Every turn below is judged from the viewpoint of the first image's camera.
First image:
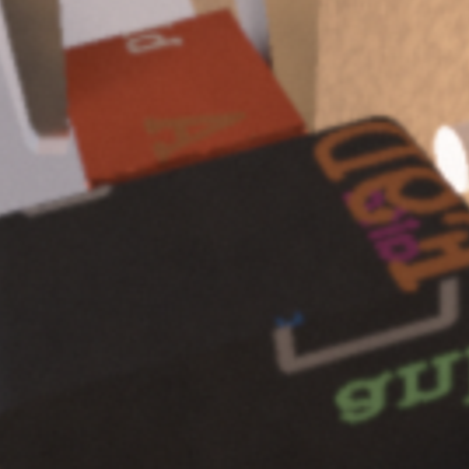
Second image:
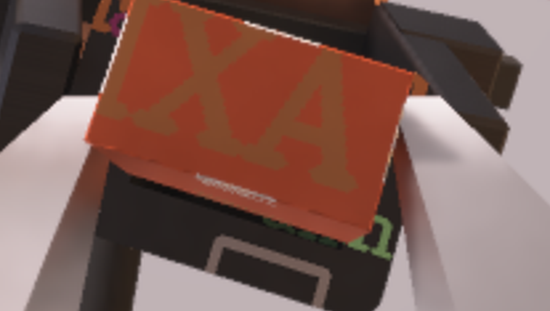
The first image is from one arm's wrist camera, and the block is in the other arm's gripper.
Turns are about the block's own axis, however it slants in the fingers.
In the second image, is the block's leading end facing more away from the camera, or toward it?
Away
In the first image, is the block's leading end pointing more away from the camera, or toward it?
Toward
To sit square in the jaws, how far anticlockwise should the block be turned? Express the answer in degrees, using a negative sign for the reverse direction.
-17
